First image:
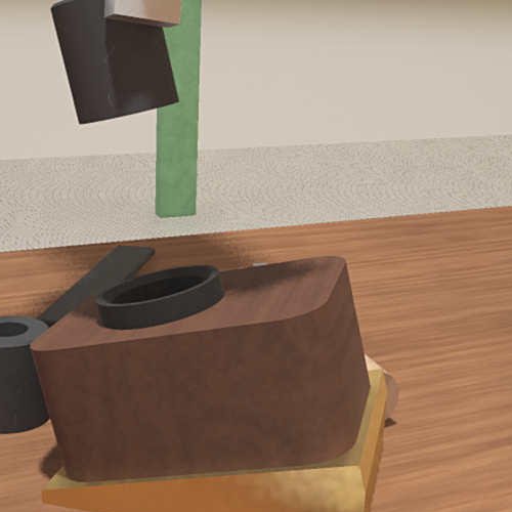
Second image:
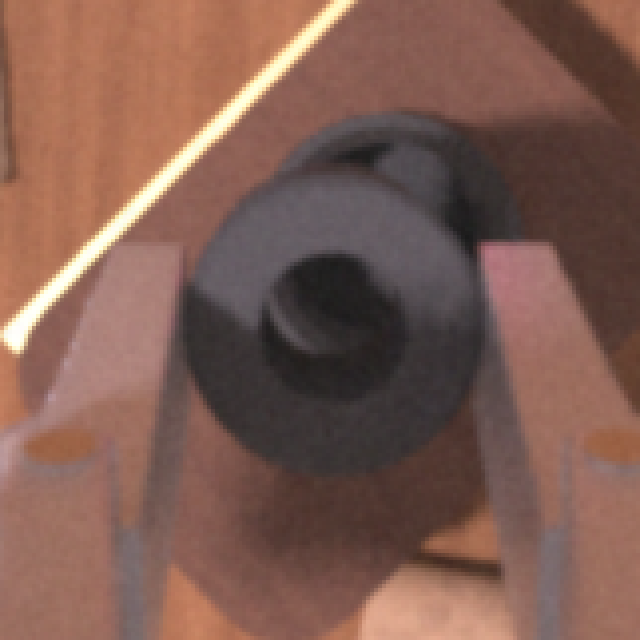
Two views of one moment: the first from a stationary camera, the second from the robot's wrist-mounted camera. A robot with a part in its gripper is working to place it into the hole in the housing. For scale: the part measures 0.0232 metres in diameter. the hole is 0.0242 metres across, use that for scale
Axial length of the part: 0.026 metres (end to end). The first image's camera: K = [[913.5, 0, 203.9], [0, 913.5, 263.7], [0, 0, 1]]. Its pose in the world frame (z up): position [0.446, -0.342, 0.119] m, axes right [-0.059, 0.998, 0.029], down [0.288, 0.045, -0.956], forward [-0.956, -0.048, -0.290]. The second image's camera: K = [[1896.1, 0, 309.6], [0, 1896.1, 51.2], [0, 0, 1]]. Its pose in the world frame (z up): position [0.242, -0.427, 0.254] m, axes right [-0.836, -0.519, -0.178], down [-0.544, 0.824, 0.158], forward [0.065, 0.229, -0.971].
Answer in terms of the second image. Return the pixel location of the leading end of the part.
[329, 291]
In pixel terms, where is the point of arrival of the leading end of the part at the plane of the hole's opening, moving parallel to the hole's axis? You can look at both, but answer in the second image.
[323, 253]
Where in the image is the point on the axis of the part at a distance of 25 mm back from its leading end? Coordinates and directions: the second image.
[333, 325]
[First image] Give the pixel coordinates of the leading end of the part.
[129, 112]
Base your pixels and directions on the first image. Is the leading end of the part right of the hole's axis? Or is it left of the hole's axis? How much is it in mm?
Right, 3 mm
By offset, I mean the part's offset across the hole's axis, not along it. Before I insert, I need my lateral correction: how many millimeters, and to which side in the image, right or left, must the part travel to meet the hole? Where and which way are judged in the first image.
3 mm, left
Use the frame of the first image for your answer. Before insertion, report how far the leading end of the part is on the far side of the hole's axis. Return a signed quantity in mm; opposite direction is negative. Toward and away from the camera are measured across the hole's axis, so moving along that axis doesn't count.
-7
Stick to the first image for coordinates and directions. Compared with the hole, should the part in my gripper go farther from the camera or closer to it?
It should go farther from the camera.
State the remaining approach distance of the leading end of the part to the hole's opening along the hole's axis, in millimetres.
42 mm
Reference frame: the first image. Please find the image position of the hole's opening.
[157, 284]
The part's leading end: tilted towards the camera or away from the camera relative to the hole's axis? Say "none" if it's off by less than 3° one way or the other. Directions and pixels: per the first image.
none
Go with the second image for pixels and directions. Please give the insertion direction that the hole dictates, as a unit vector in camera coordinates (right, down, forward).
[-0.01, 0.03, 1.00]
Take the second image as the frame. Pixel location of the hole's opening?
[388, 250]
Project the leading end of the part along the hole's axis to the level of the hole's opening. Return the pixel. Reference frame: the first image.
[171, 287]
